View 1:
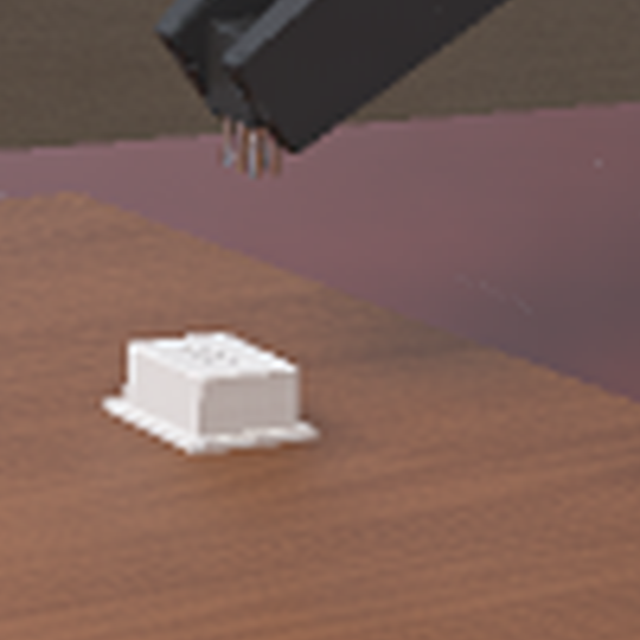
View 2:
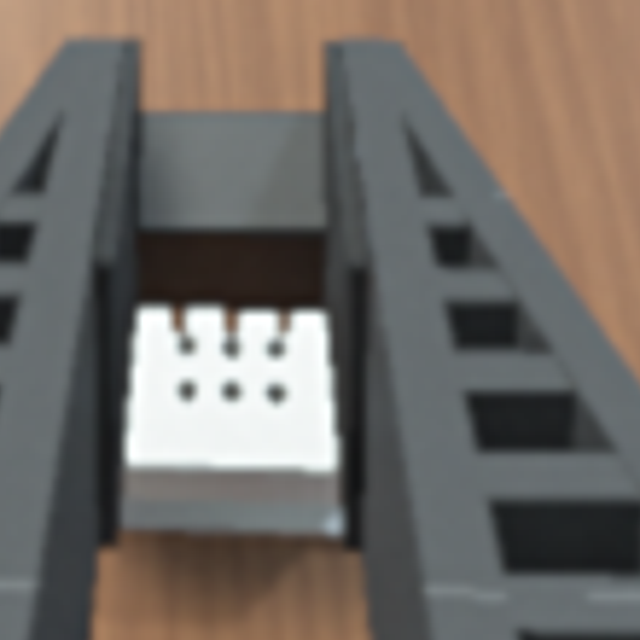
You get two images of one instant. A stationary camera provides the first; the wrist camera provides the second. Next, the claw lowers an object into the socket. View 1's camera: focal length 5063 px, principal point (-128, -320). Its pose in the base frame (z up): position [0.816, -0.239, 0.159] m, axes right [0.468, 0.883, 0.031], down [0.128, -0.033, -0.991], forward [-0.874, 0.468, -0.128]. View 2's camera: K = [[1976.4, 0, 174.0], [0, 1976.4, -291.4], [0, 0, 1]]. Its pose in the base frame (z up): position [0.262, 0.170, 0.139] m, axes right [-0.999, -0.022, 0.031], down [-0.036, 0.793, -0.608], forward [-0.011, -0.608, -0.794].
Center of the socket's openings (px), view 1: (212, 354)
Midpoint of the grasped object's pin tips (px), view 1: (251, 169)
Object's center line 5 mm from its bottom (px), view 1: (253, 133)
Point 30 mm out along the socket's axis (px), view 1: (221, 135)
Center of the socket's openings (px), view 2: (232, 370)
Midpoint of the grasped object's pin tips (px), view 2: (231, 300)
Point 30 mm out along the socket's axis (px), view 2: (256, 216)
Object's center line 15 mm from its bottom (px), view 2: (231, 202)
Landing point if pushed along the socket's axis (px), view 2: (213, 421)
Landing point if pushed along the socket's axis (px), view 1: (244, 354)
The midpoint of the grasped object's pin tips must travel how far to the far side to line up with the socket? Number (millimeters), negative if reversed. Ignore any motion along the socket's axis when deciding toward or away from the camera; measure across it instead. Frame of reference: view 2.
+4
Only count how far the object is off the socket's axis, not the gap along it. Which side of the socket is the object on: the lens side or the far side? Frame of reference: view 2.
the lens side
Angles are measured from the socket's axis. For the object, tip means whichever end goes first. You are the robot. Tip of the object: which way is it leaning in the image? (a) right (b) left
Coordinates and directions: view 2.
a
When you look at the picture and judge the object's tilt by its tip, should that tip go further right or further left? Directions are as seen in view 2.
The tip should go further left.
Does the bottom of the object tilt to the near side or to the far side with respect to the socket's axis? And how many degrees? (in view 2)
Near side, 1.4 degrees
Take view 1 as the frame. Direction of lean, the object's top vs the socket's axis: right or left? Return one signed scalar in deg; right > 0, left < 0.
0.0
